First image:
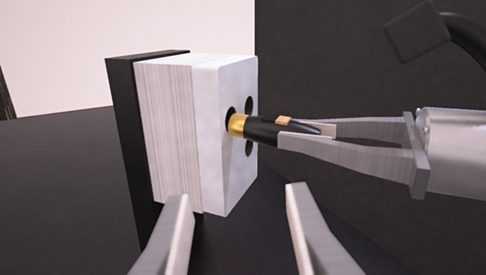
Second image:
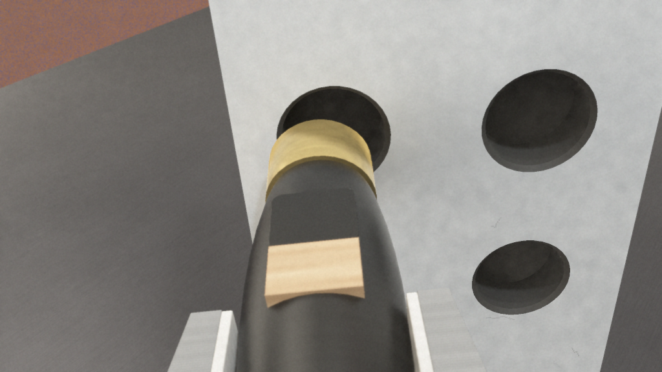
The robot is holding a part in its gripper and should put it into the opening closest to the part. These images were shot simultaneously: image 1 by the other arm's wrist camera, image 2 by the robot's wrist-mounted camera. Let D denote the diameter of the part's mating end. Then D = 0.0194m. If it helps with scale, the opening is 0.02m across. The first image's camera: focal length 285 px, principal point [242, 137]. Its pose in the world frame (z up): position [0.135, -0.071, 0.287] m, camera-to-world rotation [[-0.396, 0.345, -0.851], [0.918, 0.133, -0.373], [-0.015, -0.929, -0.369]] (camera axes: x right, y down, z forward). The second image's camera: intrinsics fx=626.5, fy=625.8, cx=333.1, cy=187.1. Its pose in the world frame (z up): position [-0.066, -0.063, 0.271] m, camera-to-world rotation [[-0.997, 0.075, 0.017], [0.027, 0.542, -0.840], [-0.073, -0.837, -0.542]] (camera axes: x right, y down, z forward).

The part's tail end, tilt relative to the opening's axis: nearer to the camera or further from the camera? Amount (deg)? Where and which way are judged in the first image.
further, 1°

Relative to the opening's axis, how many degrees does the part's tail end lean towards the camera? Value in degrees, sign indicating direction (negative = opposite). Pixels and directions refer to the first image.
-1

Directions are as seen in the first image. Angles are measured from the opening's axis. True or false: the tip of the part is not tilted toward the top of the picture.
False

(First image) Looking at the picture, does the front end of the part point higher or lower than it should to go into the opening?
higher

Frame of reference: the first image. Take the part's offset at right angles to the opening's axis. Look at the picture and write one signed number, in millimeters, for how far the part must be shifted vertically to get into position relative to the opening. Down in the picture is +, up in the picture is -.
-3.8 mm

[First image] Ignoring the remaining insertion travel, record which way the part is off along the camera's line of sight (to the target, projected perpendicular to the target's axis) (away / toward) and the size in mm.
Toward, 1.6 mm

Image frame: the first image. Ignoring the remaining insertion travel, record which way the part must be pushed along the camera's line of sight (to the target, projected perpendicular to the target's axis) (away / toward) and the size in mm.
Away, 1.6 mm

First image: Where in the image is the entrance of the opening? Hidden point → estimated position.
[231, 119]

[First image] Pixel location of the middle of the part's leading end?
[233, 124]

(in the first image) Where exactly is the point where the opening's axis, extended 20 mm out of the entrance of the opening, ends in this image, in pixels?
[253, 122]

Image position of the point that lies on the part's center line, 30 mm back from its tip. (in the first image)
[268, 131]

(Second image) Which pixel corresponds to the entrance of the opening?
[333, 138]

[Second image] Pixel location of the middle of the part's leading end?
[320, 161]

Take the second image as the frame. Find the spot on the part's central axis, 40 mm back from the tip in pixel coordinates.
[324, 320]

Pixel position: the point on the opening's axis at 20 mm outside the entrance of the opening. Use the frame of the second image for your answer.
[337, 196]

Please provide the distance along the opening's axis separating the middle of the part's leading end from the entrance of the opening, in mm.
3.1 mm

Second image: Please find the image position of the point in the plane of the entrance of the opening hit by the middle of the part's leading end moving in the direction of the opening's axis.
[320, 153]

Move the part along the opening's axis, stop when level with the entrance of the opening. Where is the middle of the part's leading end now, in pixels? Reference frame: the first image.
[229, 124]
